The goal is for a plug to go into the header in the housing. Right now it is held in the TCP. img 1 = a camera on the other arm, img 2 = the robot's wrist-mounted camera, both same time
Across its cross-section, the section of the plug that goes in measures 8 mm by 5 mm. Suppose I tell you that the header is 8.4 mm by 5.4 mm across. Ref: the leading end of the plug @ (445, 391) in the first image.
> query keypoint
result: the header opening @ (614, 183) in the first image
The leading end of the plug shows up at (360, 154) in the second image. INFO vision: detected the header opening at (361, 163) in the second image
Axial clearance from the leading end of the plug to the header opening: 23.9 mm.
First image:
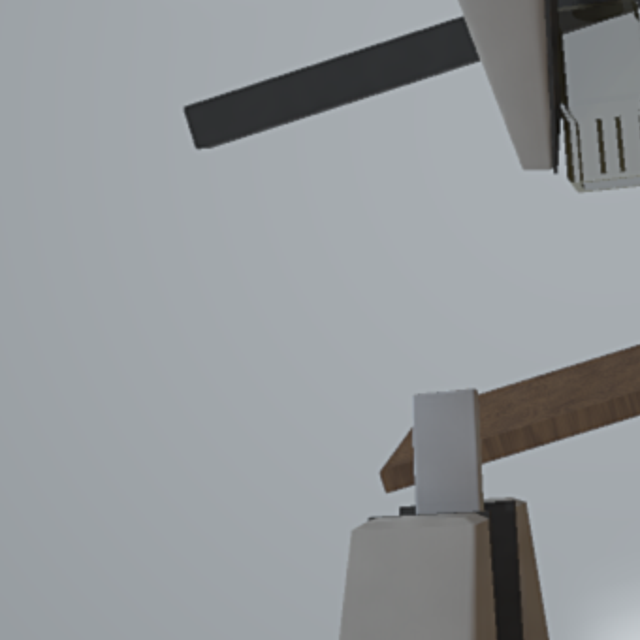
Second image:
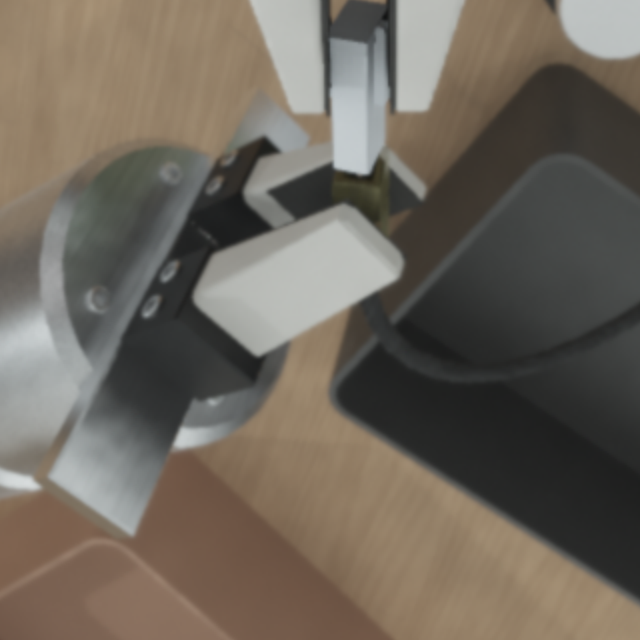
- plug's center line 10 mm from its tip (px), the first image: (449, 473)
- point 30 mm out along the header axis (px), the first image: (637, 426)
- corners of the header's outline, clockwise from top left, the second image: (350, 146), (380, 149), (372, 181), (341, 177)
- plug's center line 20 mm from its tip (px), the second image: (357, 34)
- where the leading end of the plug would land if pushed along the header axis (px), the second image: (362, 272)
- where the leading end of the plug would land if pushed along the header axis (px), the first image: (437, 209)
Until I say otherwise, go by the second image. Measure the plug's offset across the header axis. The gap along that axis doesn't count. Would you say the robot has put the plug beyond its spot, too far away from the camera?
No
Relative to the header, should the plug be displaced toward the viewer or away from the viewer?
Away from the viewer
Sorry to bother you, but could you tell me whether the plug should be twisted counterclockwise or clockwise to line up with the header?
Counterclockwise
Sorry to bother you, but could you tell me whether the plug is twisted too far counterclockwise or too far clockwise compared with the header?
Clockwise
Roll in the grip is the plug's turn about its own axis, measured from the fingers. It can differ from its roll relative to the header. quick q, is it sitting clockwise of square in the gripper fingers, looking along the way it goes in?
yes
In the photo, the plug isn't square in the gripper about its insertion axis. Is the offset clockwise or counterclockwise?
Clockwise
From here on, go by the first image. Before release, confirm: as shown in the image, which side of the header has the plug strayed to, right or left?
Left
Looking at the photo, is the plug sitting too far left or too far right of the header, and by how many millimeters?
Too far left, 23.6 mm
